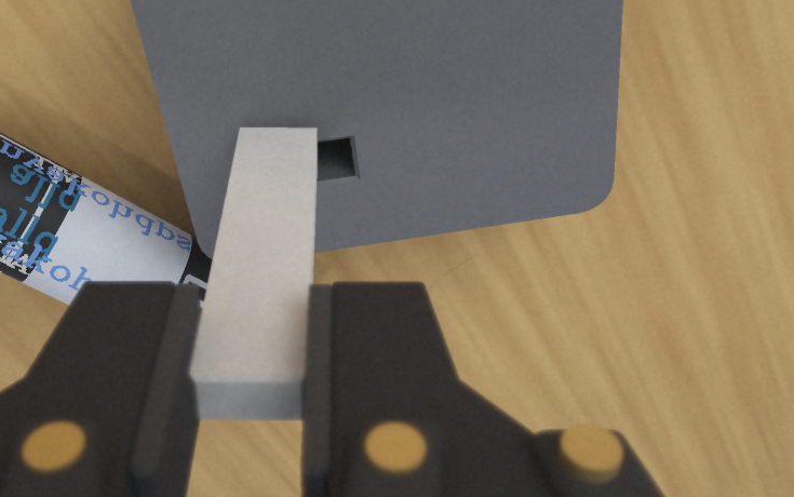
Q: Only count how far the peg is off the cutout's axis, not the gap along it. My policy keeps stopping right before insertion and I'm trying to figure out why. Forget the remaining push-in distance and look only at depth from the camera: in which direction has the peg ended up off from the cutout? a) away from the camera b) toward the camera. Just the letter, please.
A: b
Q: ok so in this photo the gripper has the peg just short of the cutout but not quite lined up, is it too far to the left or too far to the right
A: too far to the left
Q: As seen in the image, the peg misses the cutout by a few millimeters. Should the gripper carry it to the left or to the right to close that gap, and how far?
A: To the right, 5.3 mm
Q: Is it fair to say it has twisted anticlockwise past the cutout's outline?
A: No
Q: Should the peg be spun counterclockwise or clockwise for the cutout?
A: Counterclockwise
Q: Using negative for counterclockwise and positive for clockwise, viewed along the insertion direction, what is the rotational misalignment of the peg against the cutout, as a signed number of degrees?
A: +8°
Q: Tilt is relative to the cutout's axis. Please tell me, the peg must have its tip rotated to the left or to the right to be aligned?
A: To the left.
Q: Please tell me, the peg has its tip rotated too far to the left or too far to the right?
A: Too far to the right.
